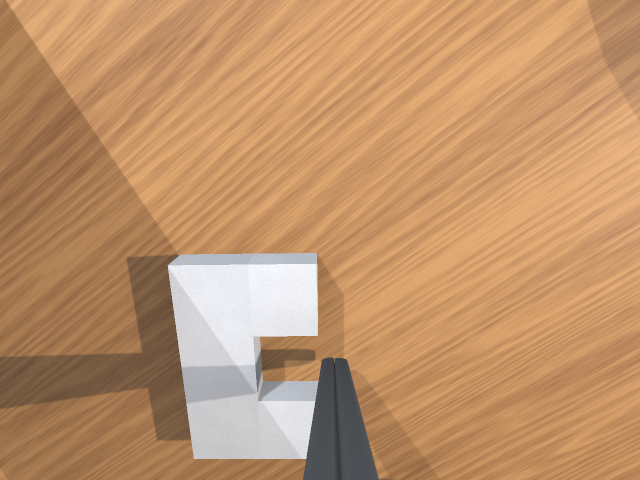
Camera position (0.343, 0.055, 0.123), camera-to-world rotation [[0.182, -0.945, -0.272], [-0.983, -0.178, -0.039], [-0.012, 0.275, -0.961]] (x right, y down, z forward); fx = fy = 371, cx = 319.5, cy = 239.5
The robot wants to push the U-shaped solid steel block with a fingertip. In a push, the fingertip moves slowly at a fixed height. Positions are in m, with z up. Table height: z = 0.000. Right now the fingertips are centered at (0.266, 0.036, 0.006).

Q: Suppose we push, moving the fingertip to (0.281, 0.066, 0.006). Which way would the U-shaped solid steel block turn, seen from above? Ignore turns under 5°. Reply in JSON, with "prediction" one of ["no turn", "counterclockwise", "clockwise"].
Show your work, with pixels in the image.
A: The push goes from (334, 363) to (259, 312).
In the image, it goes mostly left.
The center of mass is at (246, 360).
The push's line passes above the center of mass.
Pushing left, above the center of mass, turns it counterclockwise.
Answer: {"prediction": "counterclockwise"}

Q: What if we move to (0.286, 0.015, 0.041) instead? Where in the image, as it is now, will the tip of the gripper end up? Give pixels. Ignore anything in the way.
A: (431, 388)

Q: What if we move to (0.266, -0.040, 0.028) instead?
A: (577, 445)

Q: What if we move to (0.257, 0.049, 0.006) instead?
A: (297, 378)

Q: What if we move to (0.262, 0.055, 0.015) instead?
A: (280, 378)
